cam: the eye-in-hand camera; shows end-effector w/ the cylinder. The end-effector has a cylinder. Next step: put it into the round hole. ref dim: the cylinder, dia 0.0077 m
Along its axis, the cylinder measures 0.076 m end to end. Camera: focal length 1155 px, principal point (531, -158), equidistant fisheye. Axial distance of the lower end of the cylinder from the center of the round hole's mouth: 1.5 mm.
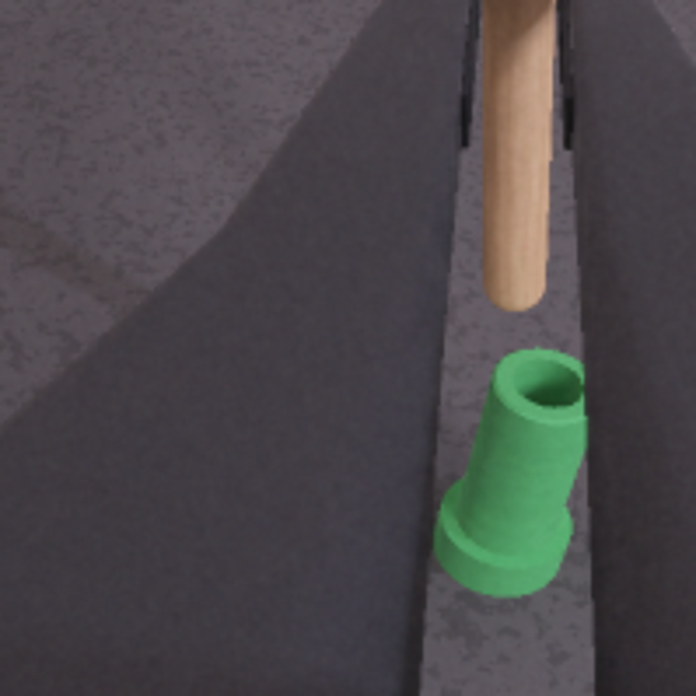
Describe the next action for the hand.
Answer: Tilt the cylinder's top 10 deg to the right and 5 deg away from the viewer, pivoting on its lower end. Move the cylinder 6.5 mm to the right and 11.4 mm toward the viewer. Then push it straight in.
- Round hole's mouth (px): (548, 383)
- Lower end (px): (513, 303)
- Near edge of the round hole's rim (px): (542, 406)
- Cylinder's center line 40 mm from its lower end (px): (518, 22)
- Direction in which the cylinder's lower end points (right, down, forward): [-0.02, 0.95, 0.32]
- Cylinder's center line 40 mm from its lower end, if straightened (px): (585, 21)
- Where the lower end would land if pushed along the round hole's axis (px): (511, 312)
